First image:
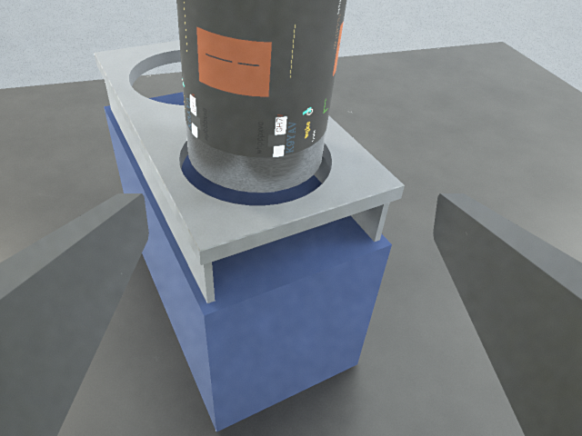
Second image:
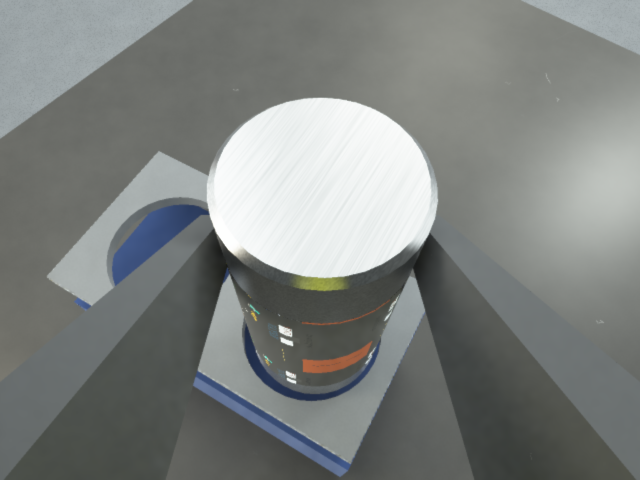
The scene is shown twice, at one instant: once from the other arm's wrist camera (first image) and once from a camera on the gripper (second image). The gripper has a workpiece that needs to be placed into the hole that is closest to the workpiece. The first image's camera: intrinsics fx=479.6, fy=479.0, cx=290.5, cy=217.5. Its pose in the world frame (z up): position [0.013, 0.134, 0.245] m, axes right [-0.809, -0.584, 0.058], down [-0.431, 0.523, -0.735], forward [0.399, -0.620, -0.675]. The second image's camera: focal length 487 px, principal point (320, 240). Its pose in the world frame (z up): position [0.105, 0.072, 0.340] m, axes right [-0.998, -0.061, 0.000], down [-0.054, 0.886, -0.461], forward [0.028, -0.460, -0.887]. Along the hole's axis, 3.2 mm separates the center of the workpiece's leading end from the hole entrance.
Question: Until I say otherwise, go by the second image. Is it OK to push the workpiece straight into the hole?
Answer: Yes. It's lined up and straight, so push it straight in.
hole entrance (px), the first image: (256, 155)
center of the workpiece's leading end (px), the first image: (255, 153)
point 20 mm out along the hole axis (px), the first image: (257, 112)
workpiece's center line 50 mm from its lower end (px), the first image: (260, 27)
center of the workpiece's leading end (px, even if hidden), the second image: (314, 332)
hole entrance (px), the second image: (311, 328)
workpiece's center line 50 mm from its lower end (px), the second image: (317, 288)
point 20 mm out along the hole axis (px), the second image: (311, 314)
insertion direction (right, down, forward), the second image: [0.00, 0.46, 0.89]
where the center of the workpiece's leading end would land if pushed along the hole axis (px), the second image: (314, 334)
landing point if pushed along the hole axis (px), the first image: (255, 160)
